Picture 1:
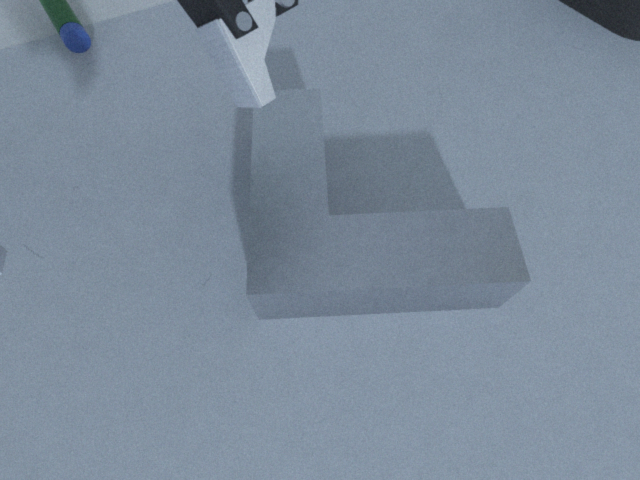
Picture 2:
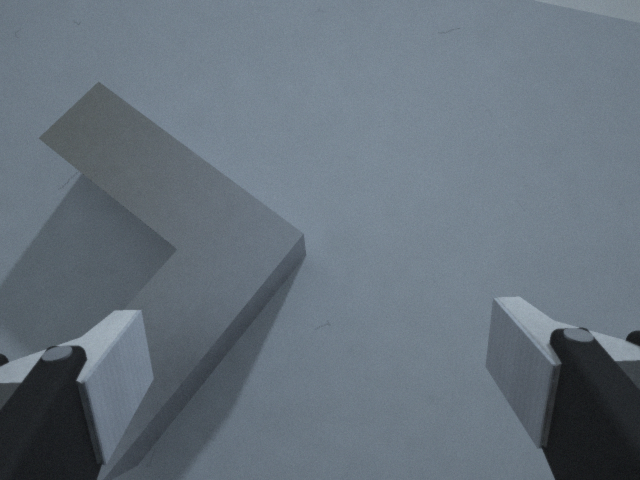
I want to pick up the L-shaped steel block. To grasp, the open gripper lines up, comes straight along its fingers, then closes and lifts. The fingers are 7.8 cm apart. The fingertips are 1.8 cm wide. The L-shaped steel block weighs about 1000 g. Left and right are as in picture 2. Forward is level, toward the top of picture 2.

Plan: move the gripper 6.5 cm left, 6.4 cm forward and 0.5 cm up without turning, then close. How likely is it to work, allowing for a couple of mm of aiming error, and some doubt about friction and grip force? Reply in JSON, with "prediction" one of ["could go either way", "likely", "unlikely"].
{"prediction": "unlikely"}
